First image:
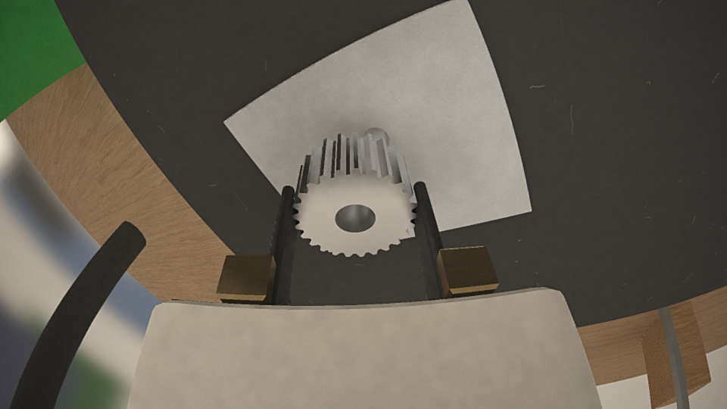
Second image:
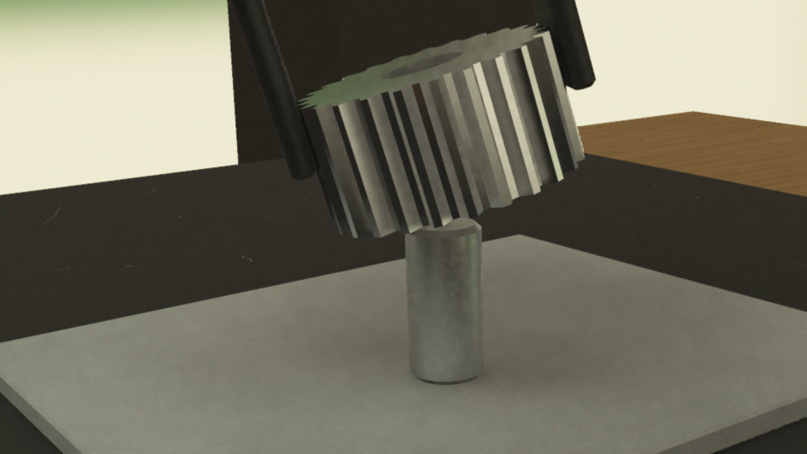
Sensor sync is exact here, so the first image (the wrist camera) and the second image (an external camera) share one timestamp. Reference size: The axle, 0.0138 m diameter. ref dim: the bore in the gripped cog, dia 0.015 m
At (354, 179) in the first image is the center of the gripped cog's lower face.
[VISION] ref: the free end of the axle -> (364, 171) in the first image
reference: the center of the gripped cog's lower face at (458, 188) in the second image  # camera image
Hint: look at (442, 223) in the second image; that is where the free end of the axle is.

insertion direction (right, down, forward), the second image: [0.03, 0.97, 0.23]
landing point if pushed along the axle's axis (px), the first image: (357, 171)
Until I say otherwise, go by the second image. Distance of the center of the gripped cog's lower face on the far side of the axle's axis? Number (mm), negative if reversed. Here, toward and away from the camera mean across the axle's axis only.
0.6
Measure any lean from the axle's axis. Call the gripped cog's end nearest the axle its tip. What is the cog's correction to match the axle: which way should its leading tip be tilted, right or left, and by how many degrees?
Left, 15 degrees
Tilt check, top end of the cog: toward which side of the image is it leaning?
Left
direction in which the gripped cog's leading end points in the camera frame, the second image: [0.29, 0.92, 0.24]
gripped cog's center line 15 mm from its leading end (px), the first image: (354, 204)
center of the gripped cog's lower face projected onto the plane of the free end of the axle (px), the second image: (459, 222)
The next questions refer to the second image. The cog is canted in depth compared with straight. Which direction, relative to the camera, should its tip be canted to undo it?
Toward the camera
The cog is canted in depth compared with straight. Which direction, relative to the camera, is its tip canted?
Away from the camera
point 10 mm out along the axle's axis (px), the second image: (441, 168)
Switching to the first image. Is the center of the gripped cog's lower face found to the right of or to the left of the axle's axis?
left
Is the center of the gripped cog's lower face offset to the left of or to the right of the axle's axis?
left
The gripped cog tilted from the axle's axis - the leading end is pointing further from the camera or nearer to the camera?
further
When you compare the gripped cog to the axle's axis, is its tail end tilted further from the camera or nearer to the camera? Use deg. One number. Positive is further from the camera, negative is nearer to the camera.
-5
